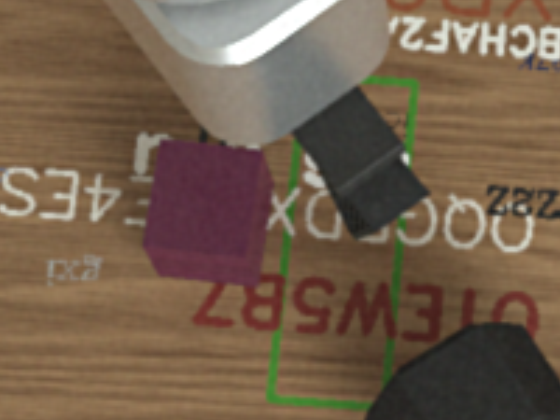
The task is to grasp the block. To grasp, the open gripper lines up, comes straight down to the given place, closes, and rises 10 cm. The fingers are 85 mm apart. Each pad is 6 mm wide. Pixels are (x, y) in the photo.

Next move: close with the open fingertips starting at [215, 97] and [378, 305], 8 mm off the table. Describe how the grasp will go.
A finger catches its edge, and pushes it aside.
